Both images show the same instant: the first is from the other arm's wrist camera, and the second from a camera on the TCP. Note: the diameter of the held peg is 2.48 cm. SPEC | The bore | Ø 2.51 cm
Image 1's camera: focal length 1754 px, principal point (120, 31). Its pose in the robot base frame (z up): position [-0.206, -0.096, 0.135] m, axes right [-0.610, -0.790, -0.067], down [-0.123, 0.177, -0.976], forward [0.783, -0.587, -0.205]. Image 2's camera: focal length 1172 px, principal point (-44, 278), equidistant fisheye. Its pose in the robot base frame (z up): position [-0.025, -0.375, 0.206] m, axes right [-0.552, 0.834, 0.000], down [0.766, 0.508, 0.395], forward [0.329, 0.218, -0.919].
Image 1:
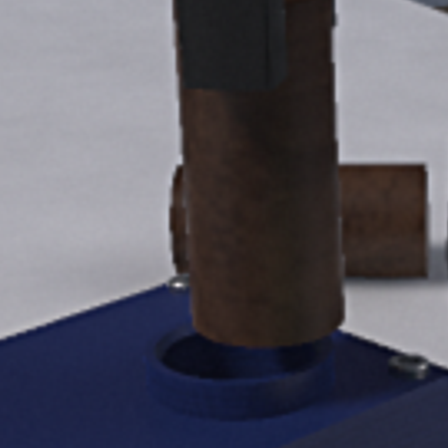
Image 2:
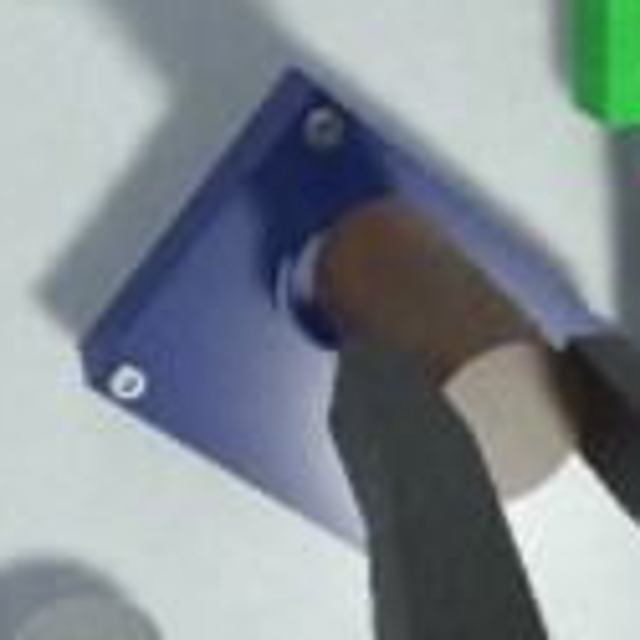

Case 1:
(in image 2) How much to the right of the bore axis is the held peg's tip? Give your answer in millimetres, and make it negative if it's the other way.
1
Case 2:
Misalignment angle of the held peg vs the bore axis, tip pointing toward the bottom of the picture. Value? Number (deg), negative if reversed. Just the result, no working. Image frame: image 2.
0
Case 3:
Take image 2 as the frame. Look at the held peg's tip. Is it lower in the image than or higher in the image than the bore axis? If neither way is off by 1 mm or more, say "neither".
Higher
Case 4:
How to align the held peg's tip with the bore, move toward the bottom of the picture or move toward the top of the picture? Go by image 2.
Down
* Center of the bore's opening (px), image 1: (238, 346)
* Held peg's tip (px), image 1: (268, 317)
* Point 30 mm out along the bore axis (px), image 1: (228, 172)
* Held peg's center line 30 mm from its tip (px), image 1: (259, 141)
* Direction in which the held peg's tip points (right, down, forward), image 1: [0.07, 0.98, 0.21]
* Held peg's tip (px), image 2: (379, 267)
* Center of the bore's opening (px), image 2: (360, 284)
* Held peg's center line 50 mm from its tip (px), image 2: (494, 412)
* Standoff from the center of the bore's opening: 6 mm
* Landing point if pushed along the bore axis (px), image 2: (369, 254)
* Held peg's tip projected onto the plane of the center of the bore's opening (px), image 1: (270, 350)
